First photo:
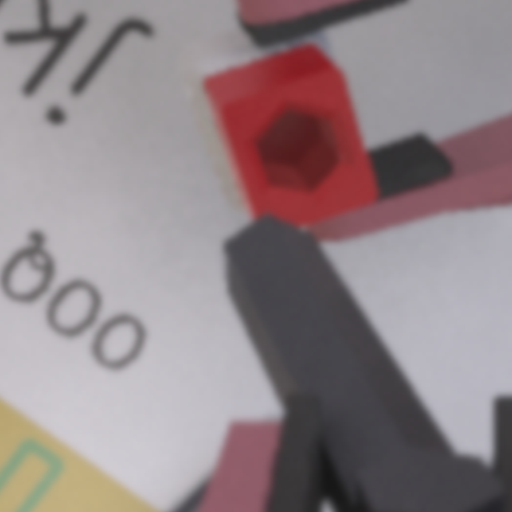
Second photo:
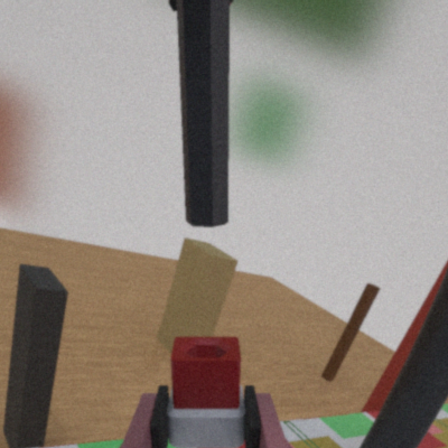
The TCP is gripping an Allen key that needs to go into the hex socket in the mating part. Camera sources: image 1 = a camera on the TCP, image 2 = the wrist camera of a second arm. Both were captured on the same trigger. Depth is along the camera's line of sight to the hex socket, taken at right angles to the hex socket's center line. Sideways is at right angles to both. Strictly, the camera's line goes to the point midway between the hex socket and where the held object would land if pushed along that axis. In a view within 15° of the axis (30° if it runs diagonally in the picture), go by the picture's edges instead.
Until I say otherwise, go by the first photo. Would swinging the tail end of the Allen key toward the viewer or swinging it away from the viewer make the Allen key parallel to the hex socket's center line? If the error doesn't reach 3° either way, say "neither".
neither
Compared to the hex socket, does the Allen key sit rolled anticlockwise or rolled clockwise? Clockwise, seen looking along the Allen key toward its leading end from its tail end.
clockwise
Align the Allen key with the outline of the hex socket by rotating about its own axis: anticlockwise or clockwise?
anticlockwise
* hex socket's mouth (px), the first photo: (301, 155)
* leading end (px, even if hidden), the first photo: (268, 259)
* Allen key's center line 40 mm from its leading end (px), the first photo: (376, 452)
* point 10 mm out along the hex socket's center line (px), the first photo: (320, 182)
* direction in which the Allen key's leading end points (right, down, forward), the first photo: [-0.29, -0.47, 0.83]
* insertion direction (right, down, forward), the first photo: [-0.28, -0.47, 0.84]
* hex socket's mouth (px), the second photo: (206, 347)
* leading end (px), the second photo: (206, 224)
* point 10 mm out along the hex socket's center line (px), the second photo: (205, 306)
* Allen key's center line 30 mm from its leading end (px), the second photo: (203, 50)
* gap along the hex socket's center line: 26.0 mm
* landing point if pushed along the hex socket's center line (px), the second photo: (207, 334)
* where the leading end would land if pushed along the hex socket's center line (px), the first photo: (225, 178)
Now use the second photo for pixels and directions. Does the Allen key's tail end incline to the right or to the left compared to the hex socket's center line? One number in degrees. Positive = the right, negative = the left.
-0.7
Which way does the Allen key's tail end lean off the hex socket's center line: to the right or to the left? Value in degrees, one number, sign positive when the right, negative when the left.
-0.7
